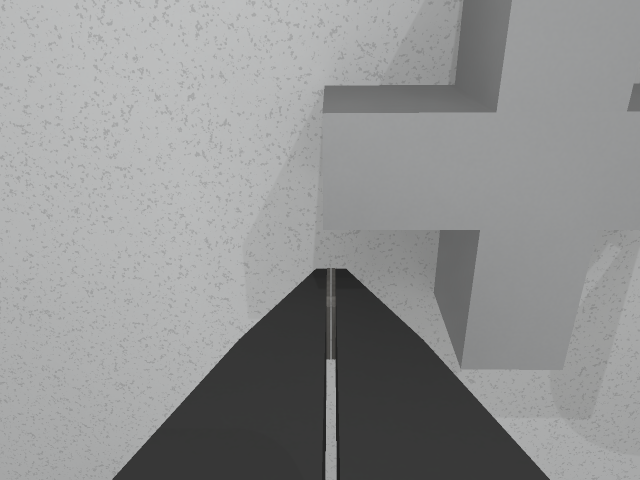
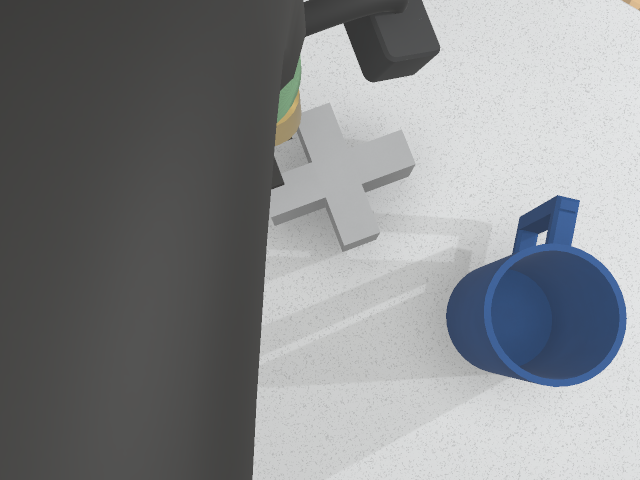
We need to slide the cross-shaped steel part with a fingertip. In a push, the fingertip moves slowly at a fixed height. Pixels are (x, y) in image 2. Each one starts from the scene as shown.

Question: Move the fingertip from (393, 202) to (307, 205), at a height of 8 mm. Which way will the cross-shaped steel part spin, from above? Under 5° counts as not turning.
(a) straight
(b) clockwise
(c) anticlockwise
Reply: b

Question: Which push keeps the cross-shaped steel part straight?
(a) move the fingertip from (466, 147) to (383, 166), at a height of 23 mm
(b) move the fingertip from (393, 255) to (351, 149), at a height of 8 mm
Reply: (a)

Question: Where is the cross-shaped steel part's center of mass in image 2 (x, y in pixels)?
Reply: (336, 179)

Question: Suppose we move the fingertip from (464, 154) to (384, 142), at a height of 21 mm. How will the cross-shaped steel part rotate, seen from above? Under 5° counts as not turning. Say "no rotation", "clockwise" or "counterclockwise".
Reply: counterclockwise

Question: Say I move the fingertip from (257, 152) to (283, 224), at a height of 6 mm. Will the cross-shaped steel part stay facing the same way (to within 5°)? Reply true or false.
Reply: false

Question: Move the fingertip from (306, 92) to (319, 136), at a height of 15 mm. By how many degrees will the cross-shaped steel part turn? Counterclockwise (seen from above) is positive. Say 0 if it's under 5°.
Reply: 0

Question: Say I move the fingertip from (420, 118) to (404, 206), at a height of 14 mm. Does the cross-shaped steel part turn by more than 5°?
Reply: Yes.

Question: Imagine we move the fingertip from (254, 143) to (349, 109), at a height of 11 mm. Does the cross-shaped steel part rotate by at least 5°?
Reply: Yes.

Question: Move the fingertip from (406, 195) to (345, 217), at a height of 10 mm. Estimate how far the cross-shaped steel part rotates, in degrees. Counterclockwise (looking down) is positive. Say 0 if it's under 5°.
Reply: -18

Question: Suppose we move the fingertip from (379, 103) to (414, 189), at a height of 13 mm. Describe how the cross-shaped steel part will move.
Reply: It slides, and turns clockwise by about 40° (seen from above).

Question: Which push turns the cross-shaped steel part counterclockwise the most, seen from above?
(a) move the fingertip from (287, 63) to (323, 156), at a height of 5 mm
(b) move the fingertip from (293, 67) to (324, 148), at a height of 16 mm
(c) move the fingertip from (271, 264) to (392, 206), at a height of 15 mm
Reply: (c)
